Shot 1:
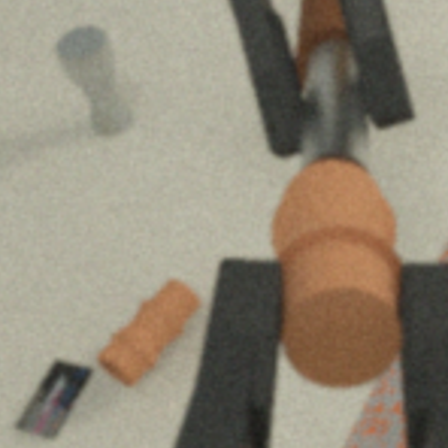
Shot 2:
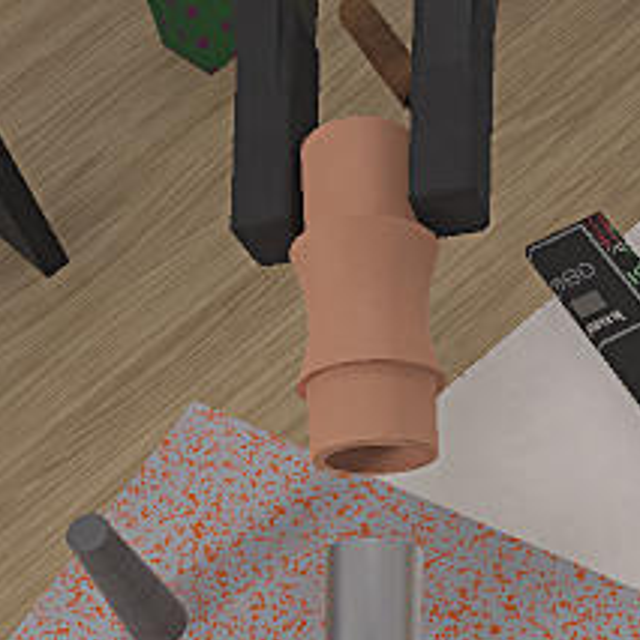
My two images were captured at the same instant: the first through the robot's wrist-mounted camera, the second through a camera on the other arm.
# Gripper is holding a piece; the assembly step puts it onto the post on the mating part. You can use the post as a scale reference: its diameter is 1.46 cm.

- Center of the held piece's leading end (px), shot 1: (332, 208)
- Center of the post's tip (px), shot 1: (335, 185)
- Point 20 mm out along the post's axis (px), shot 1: (335, 237)
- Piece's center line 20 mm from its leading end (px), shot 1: (335, 258)
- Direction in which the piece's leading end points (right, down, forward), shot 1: [-0.07, -0.48, 0.88]
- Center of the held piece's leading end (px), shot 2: (374, 459)
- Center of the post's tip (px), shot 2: (374, 550)
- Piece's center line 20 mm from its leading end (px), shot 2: (368, 325)
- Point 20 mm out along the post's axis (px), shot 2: (376, 421)
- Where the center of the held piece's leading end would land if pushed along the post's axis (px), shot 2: (373, 546)
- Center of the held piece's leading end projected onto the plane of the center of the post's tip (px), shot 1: (332, 175)

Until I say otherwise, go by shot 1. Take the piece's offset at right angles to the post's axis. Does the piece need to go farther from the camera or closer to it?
Farther from the camera, by 2.3 mm.

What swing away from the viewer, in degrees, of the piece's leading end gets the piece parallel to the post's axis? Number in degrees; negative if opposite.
-5

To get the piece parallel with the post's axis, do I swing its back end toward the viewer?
No

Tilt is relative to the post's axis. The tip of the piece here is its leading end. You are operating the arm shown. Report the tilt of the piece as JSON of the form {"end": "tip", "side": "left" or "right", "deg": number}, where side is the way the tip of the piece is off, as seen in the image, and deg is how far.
{"end": "tip", "side": "left", "deg": 2}

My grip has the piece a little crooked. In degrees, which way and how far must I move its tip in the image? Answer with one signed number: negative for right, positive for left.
-2°
